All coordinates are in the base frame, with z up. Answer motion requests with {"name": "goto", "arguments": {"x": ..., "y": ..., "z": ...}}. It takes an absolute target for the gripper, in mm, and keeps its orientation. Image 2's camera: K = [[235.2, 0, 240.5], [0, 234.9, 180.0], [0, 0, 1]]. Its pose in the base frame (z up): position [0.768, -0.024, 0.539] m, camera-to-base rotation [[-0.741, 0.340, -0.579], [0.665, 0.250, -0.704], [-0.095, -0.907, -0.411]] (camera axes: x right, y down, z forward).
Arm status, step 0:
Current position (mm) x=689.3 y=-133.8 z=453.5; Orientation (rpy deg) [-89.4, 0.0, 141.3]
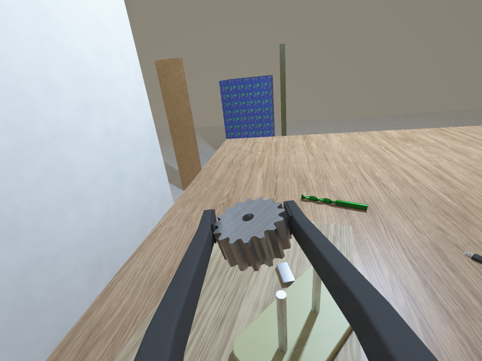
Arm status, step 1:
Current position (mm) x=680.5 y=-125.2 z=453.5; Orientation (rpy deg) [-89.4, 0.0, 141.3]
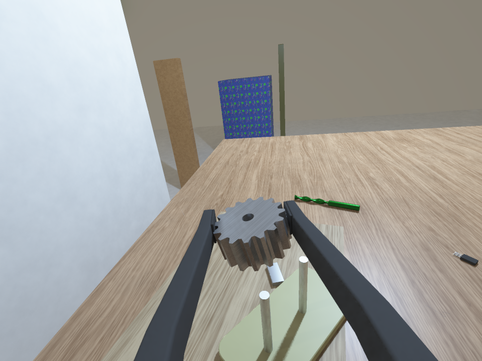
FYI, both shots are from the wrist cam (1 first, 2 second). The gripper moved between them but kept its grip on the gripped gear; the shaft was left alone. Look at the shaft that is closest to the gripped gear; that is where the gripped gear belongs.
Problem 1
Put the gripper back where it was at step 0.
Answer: {"name": "goto", "arguments": {"x": 689.3, "y": -133.8, "z": 453.5}}
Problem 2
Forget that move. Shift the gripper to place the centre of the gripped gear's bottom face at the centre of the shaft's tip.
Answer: {"name": "goto", "arguments": {"x": 678.0, "y": -124.6, "z": 404.4}}
